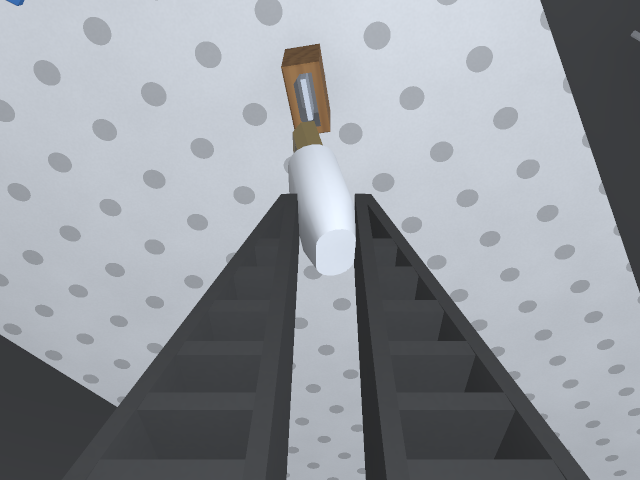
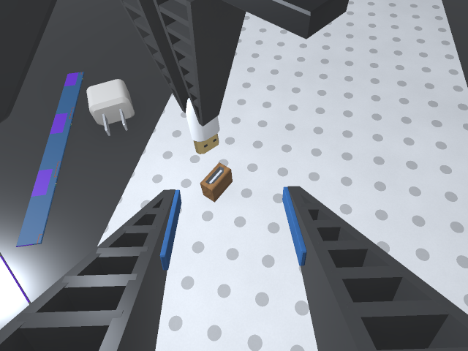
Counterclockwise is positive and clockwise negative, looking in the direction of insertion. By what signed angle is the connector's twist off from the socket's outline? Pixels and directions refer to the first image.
-9°
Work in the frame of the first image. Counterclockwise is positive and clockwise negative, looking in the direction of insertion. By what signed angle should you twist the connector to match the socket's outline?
+9°
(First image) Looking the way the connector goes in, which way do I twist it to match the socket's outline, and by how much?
Counterclockwise, 9°
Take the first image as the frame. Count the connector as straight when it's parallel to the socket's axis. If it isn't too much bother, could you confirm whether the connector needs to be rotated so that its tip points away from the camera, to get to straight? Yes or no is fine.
Yes
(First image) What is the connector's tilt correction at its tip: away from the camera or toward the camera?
The tip needs 7° away from the camera.
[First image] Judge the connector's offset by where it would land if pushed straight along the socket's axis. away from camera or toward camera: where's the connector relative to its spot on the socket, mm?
toward camera, 1 mm
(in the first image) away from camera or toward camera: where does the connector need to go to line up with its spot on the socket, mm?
away from camera, 1 mm
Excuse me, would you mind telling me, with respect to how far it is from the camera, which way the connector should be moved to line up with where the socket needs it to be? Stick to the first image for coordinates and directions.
Farther from the camera
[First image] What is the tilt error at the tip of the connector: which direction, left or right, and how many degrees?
Left, 13°
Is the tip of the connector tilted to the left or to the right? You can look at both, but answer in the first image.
The tip is tilted to the left.
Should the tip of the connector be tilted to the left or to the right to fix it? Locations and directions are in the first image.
The tip should be tilted to the right.
